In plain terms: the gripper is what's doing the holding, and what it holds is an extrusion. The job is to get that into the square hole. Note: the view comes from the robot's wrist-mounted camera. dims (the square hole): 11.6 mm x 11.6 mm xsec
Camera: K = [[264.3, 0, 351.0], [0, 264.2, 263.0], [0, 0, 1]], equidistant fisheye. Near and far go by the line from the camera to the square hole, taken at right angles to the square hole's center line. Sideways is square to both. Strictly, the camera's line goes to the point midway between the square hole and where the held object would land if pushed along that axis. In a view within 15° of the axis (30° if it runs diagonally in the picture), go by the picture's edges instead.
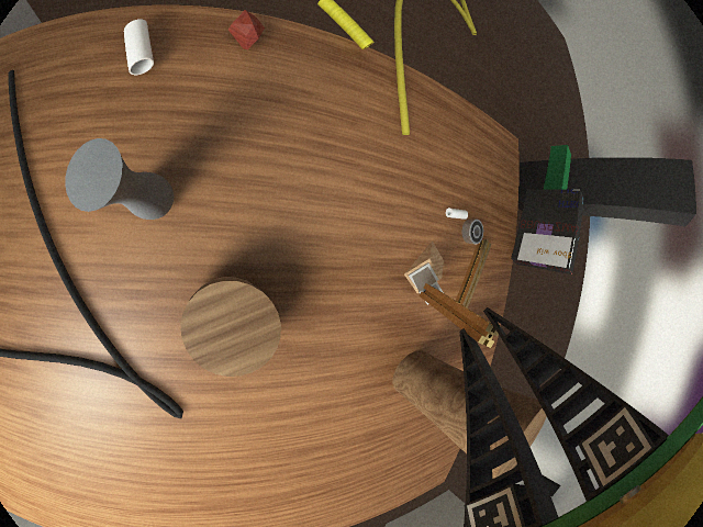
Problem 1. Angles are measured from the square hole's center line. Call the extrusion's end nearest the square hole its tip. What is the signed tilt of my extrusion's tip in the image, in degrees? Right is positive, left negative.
-14.8°
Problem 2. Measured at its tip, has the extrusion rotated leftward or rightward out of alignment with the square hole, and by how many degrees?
Leftward, 14.8°
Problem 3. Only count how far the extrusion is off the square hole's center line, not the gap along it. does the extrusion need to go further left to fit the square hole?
no
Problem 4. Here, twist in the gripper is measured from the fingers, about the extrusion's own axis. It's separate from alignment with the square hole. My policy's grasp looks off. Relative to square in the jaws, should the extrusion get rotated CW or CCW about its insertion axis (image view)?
CW
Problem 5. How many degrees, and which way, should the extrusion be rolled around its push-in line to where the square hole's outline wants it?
24.7° clockwise.
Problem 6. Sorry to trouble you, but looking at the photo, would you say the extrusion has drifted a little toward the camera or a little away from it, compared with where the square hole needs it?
toward
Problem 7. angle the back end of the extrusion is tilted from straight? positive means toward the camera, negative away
+11.9°
